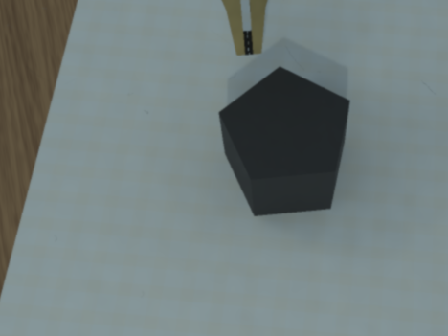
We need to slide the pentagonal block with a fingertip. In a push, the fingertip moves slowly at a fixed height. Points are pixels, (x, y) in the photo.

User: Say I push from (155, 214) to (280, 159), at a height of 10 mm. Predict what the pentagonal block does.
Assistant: It slides along with almost no turn.
